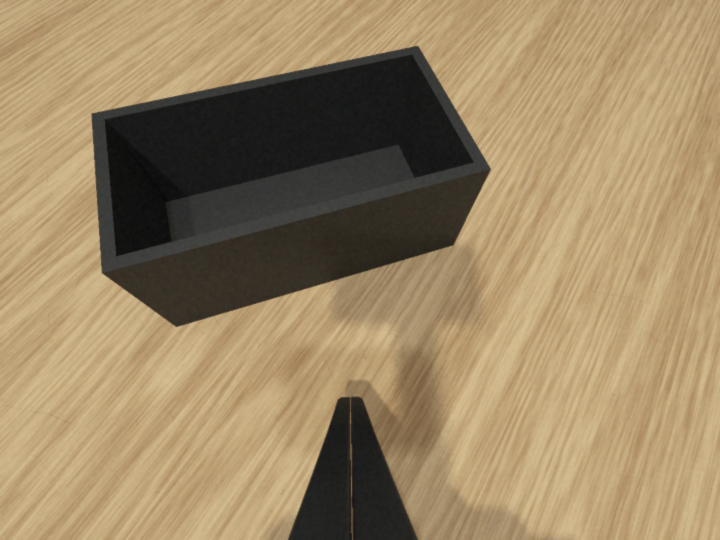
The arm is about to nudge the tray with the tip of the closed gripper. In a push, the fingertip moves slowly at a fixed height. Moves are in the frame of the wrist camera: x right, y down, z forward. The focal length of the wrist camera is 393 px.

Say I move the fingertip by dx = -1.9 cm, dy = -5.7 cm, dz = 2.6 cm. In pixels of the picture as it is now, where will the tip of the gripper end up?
(302, 227)

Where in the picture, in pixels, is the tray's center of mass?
(297, 195)

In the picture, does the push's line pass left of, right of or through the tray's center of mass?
Through it

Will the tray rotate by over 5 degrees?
No.
